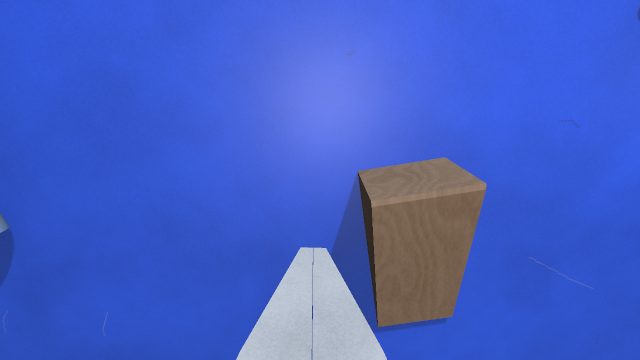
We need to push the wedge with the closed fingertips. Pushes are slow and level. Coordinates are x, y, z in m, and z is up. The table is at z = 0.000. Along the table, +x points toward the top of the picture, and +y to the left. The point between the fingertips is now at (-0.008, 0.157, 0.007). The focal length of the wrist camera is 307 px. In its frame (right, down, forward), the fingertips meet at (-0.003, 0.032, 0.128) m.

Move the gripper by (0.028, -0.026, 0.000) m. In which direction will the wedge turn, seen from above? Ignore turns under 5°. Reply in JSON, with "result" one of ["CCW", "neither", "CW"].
{"result": "CW"}
